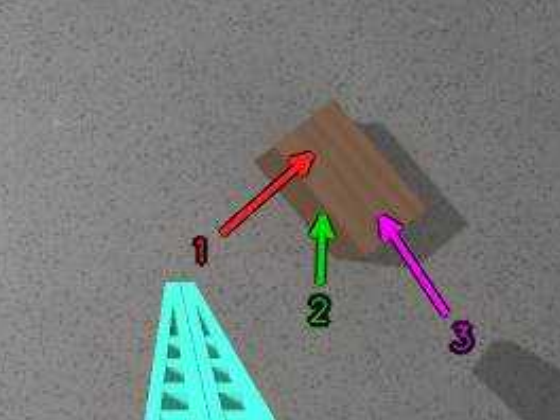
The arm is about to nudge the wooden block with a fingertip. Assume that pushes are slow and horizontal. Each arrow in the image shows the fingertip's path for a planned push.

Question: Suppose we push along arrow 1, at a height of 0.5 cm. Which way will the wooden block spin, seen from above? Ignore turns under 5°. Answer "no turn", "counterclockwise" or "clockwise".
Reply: clockwise
